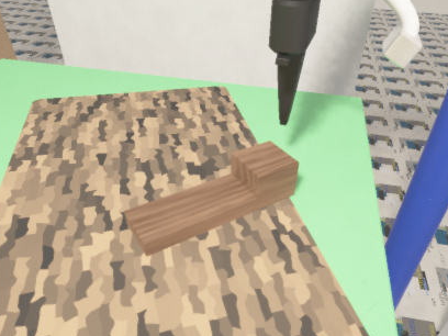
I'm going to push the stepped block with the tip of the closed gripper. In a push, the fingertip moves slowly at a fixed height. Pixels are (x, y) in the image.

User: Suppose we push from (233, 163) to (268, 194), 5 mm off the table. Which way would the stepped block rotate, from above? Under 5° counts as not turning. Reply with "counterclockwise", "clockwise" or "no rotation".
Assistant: clockwise
